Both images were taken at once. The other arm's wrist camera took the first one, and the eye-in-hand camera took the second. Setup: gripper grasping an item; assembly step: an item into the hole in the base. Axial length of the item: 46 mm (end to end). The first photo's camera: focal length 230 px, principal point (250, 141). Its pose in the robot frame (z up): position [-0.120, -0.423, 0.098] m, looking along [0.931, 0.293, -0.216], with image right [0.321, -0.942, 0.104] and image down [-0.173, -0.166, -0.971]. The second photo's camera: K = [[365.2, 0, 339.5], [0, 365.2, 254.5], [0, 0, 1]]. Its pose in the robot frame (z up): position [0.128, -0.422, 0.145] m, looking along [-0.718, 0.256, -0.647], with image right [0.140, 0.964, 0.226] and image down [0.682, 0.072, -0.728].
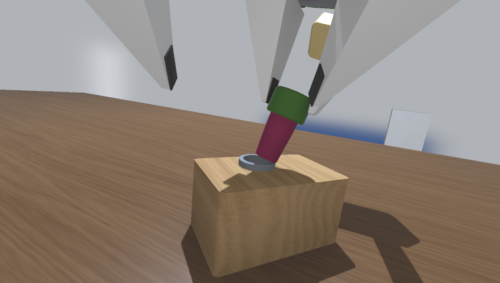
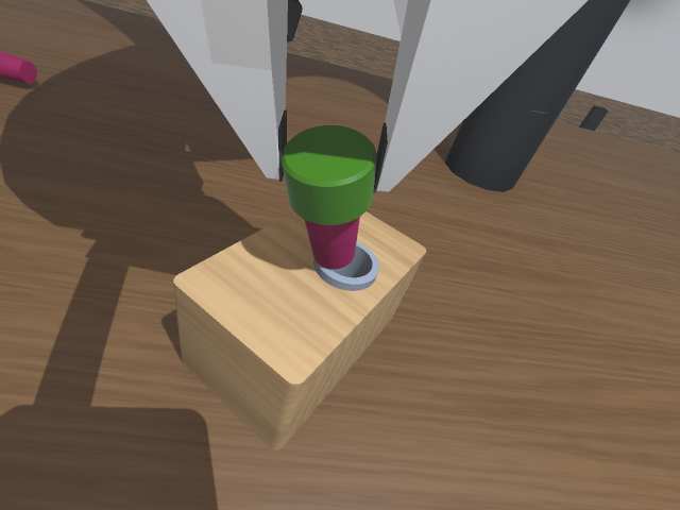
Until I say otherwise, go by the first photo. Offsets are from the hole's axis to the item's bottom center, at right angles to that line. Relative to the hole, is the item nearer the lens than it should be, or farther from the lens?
Nearer

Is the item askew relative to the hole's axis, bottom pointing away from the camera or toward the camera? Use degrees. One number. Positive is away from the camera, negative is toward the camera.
-6

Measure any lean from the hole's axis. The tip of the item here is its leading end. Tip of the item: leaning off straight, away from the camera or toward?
Toward

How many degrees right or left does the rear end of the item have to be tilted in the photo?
17° left.
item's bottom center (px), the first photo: (266, 157)
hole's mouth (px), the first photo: (257, 159)
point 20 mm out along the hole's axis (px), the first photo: (260, 130)
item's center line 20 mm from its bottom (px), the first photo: (278, 130)
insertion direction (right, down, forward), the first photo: [-0.10, 0.97, 0.22]
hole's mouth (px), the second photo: (347, 259)
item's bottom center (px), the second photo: (334, 252)
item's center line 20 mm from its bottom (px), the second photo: (332, 216)
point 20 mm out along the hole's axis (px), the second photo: (361, 218)
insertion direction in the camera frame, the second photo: [-0.23, 0.73, 0.65]
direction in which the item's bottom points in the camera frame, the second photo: [0.02, 0.60, 0.80]
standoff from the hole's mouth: 3 mm
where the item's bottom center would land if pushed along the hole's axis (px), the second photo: (332, 257)
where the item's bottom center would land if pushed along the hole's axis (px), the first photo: (265, 161)

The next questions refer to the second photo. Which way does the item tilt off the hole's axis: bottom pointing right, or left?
right

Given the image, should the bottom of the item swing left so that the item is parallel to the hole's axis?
yes

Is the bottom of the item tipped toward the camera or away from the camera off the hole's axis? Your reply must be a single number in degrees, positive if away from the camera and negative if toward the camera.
14

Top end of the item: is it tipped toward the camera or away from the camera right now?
toward
